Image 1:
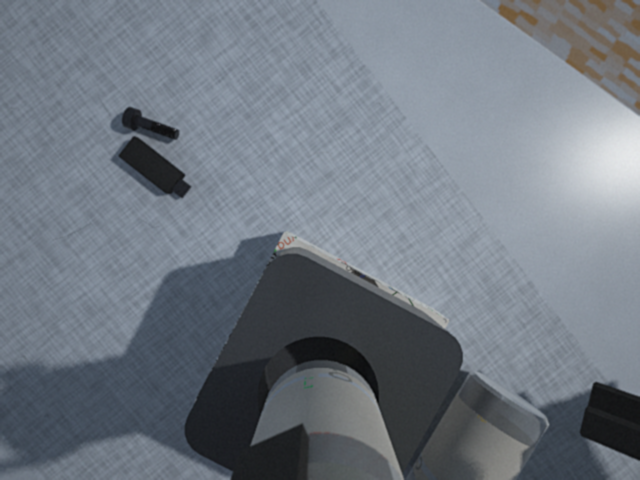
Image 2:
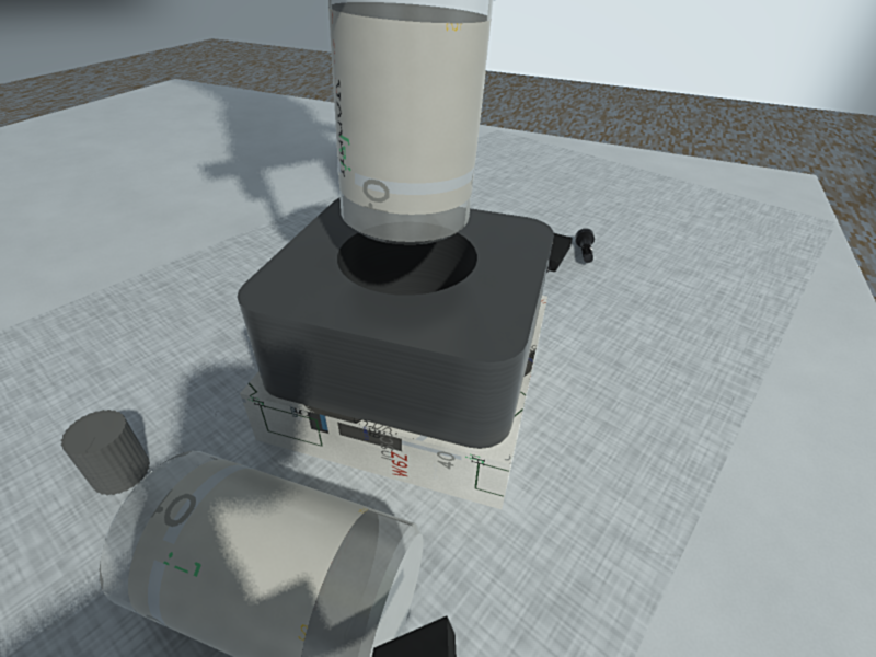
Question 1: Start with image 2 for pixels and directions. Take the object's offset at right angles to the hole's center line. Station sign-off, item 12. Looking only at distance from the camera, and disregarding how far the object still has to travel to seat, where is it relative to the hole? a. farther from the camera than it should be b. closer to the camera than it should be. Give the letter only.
b

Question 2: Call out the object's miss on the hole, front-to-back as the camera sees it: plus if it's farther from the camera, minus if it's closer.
-0.8 mm

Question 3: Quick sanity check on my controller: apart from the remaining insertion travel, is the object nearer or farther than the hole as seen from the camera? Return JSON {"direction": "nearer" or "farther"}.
{"direction": "nearer"}

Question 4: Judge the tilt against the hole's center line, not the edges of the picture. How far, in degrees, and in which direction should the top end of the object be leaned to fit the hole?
3° to the left

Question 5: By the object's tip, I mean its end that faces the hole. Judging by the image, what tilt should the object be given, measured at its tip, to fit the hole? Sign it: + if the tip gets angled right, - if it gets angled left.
3°
